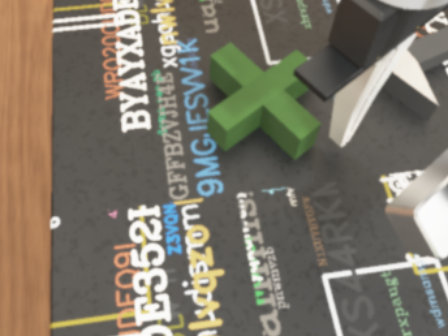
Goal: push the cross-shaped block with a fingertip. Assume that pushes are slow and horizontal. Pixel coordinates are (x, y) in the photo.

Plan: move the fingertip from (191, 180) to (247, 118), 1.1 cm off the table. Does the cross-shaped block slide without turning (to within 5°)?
Yes.
